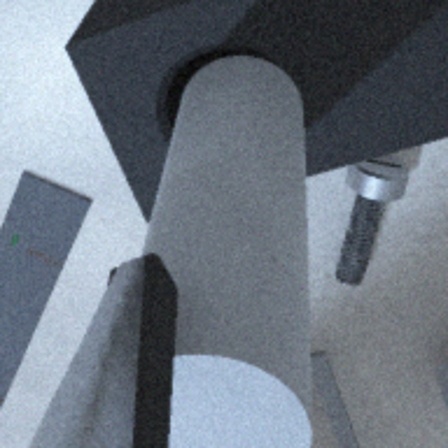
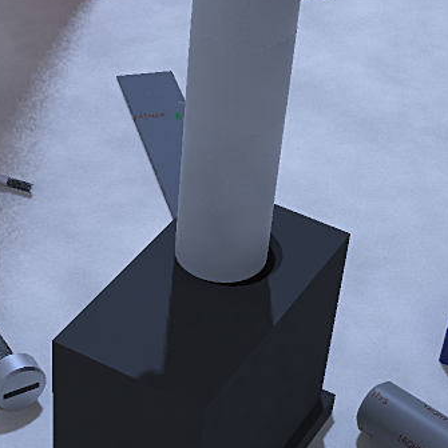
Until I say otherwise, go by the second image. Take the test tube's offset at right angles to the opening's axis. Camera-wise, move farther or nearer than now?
Farther

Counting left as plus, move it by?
-2.4 mm

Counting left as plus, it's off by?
2.4 mm

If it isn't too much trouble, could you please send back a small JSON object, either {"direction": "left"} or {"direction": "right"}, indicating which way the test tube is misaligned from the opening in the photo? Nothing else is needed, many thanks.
{"direction": "left"}
